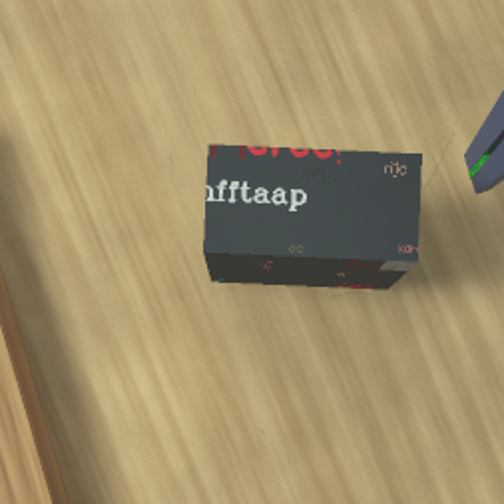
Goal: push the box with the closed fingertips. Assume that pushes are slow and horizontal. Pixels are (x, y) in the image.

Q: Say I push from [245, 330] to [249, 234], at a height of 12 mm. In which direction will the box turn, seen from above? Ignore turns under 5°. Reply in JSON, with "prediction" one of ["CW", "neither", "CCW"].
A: {"prediction": "CW"}
